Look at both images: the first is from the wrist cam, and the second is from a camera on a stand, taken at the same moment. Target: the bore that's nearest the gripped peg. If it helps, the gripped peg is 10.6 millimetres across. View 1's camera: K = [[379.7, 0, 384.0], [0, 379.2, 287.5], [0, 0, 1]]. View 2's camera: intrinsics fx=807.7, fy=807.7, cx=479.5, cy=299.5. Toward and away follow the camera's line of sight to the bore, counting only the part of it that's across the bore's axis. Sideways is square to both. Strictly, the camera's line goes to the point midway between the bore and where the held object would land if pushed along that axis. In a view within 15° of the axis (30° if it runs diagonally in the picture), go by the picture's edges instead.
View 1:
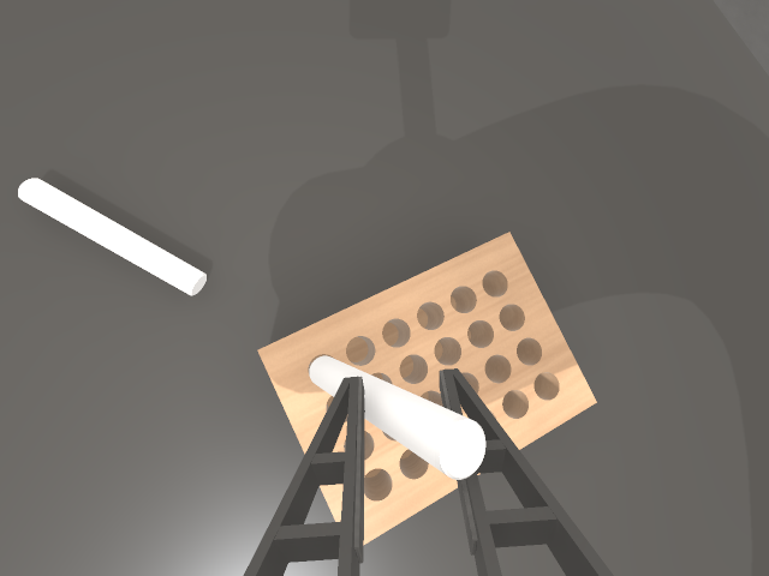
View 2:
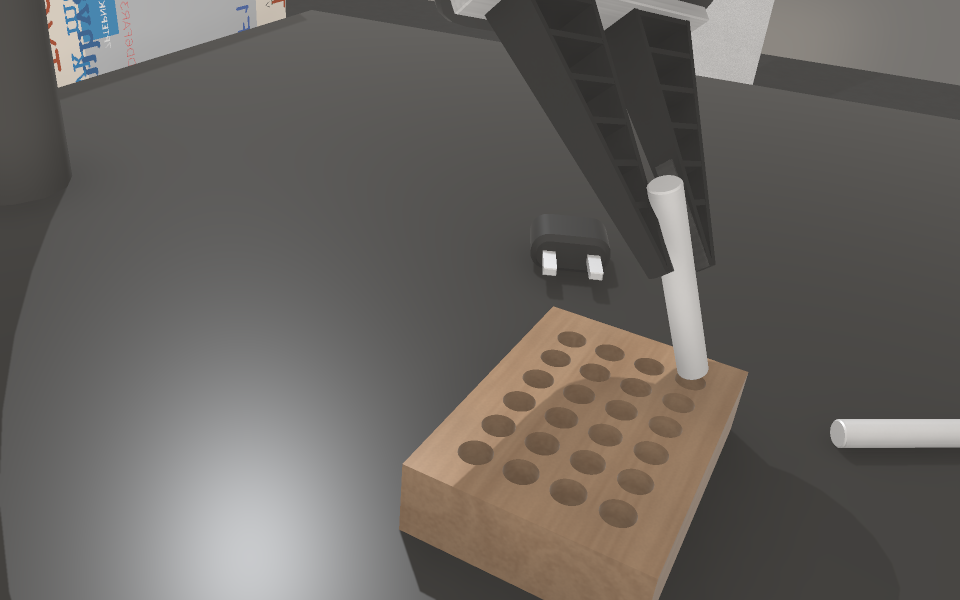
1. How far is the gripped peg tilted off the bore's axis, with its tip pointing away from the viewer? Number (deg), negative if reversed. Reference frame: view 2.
13
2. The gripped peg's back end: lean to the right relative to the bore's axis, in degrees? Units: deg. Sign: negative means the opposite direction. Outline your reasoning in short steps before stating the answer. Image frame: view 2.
Tip at [692, 370]
50 mm back along its center line: [675, 254]
If it were straight, that would be at [727, 242]
The difference has a component of 46.6 px to the left
At about 3.26 px/mm, that's 46.6 / 3.26 = 14.3 mm
Its back end leans asin(14.3 / 50) = 17° that way, so its tip points to the right
Answer: -17
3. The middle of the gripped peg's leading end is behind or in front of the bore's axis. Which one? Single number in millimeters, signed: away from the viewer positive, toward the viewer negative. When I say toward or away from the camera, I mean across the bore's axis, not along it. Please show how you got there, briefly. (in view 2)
Tip at [692, 370], bore at [690, 380]
Gap along the axis ≈ 4.4 mm
Pushed straight in, it lands at [690, 380]
Its miss has a component of 0.2 px away from the viewer
Scale that way ≈ 1.55 px/mm
Offset = 0.2 / 1.55 = 0.1 mm
Answer: 0.1
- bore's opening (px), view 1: [323, 369]
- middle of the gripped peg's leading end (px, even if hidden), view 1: [323, 370]
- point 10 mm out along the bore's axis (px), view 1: [323, 371]
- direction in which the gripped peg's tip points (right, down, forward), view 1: [-0.48, 0.00, 0.88]
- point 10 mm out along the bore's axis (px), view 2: [696, 357]
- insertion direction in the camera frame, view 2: [-0.09, 0.86, 0.50]
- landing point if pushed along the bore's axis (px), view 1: [323, 369]
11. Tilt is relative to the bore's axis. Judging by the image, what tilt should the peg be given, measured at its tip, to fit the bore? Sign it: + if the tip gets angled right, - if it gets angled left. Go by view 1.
20°
